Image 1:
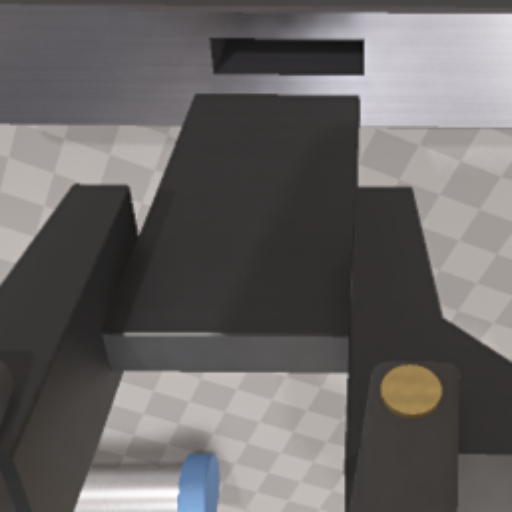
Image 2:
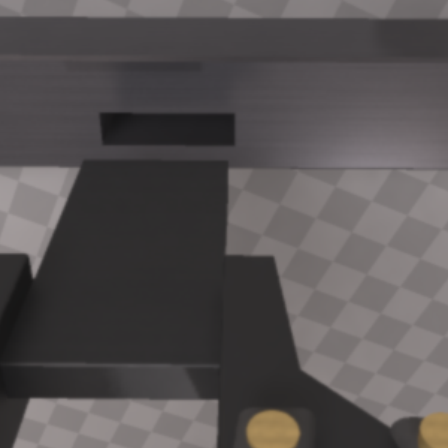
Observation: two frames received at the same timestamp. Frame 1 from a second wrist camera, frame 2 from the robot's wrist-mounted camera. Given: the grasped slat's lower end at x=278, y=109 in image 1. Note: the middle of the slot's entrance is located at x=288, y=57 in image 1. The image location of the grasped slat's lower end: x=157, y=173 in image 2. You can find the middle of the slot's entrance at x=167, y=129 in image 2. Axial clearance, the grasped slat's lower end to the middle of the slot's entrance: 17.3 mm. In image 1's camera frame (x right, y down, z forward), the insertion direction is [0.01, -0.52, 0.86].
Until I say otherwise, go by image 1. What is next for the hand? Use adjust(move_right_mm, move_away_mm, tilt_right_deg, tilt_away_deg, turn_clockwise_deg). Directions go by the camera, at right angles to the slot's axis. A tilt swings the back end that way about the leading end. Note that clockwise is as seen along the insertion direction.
adjust(-0.3, 0.0, 0, 0, 0)
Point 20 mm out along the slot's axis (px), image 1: x=274, y=118
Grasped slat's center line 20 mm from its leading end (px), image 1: x=262, y=188
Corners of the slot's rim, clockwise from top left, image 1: x=209, y=38, x=364, y=39, x=364, y=75, x=213, y=74
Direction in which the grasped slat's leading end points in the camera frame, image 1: [0.01, -0.52, 0.86]
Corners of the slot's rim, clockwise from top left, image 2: x=98, y=112, x=235, y=113, x=235, y=146, x=102, y=145
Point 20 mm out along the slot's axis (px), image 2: x=156, y=181
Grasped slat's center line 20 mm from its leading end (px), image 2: x=142, y=240
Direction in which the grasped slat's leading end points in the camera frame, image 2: [0.01, -0.52, 0.86]
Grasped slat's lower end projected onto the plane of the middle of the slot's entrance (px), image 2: x=166, y=129
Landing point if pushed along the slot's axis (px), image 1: x=289, y=57
